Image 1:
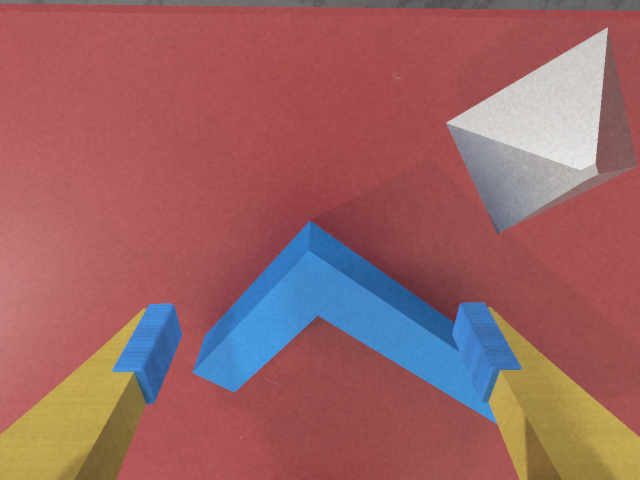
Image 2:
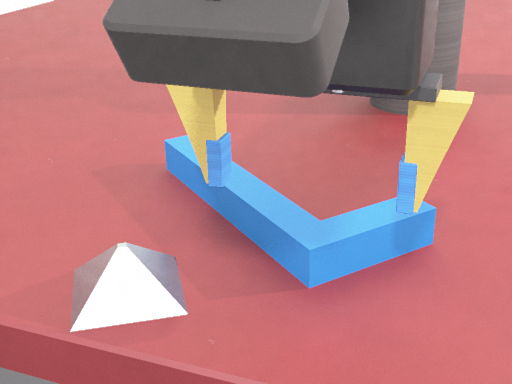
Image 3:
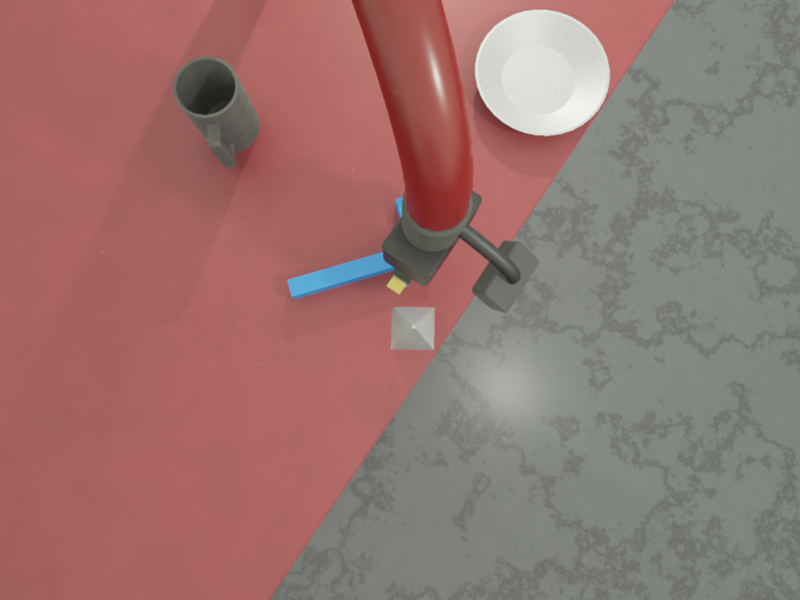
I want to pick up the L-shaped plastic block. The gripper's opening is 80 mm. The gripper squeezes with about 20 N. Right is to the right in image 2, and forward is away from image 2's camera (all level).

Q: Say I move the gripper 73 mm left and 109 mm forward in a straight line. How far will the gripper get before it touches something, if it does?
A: All the way
